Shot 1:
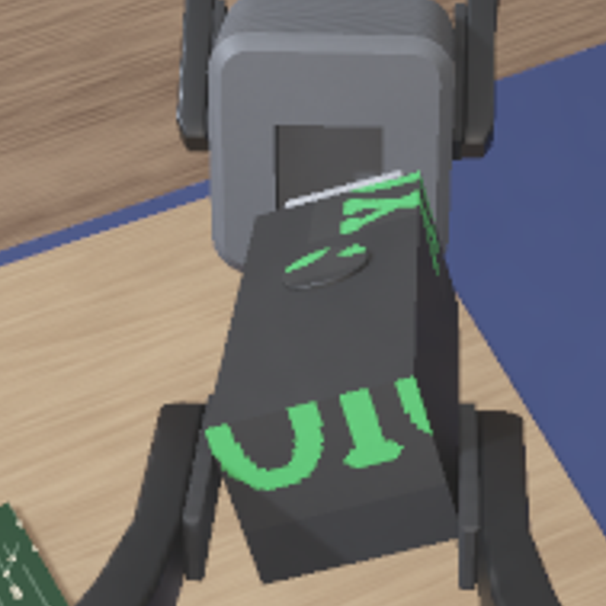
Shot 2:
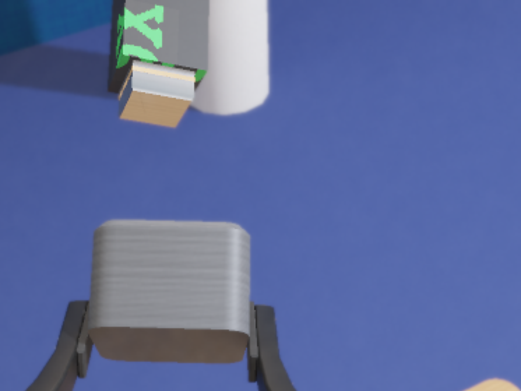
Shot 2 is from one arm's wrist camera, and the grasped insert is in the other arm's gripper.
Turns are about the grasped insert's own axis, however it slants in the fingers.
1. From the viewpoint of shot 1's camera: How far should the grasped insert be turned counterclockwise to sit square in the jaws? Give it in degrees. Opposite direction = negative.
-17
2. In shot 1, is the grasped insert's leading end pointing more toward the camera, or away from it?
away
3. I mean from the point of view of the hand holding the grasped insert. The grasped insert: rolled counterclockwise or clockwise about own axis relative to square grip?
counterclockwise
